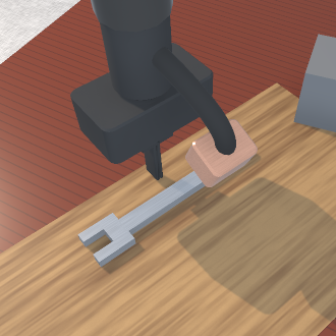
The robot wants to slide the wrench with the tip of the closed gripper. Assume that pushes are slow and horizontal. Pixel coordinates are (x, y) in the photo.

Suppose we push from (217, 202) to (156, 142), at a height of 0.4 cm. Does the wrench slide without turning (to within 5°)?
No
